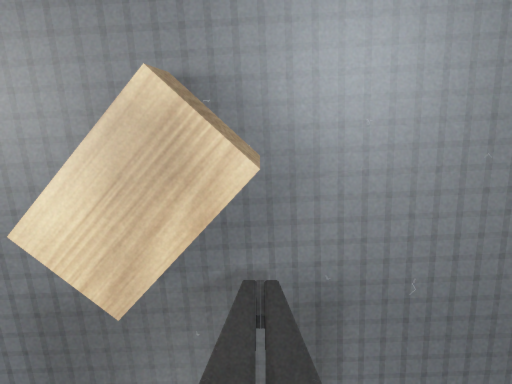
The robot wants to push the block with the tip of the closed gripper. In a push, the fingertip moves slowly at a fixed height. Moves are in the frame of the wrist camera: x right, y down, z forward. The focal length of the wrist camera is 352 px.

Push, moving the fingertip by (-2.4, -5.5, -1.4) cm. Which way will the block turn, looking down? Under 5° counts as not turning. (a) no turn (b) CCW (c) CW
b

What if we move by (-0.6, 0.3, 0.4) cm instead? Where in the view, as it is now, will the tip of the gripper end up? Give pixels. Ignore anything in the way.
(247, 290)

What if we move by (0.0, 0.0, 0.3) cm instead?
(260, 284)

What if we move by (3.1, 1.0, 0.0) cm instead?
(333, 308)

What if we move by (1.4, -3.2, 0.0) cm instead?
(294, 210)
